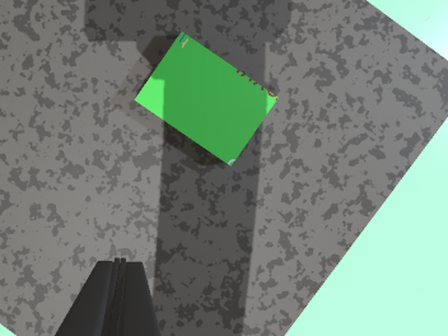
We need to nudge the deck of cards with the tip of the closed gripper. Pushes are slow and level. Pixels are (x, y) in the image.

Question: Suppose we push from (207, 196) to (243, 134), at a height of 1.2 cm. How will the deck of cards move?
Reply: It slides, and turns counterclockwise by about 25° (seen from above).

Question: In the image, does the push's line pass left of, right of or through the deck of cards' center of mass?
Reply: Right of it

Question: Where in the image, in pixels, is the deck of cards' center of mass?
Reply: (204, 98)

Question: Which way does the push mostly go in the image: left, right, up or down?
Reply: up
